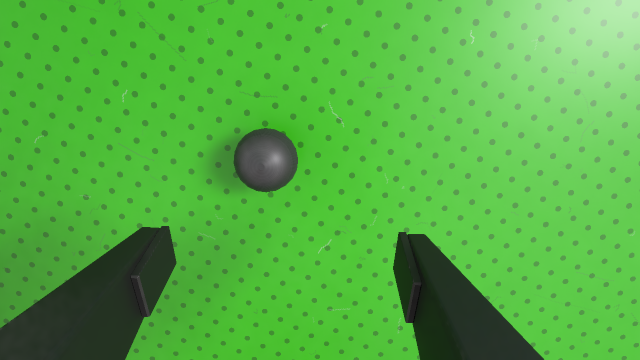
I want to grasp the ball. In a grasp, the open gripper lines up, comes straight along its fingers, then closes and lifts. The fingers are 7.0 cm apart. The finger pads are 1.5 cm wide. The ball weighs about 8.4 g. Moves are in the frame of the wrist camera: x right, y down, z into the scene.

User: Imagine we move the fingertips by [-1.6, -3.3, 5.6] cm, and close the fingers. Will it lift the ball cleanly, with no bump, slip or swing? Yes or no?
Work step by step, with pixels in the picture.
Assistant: Open fingertips: [185, 152] and [336, 156]
Their height above the table: 1.6 cm
Way in: clear.
The fingers overlap it by 1.4 cm from their tips.
Width at the pads: 2.9 cm
Once gripped, the pads press on it about 10° from head-on.
Weight: about 8.4 g
Center of mass: [266, 160]
The pads can hold that.
Answer: Yes
